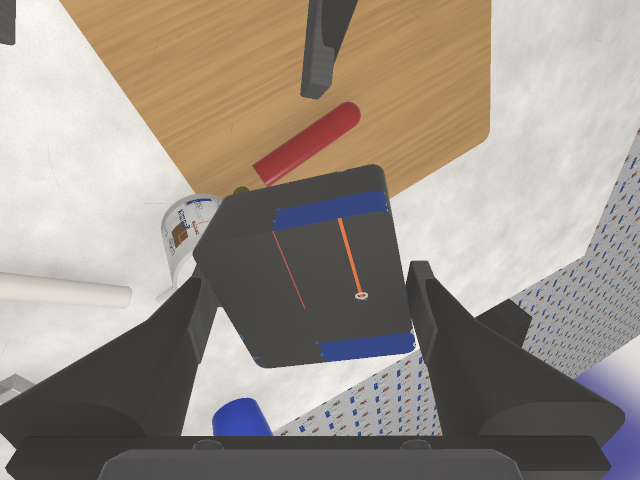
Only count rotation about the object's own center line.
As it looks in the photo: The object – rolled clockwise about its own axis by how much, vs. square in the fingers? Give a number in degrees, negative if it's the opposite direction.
-16
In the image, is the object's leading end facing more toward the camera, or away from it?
away
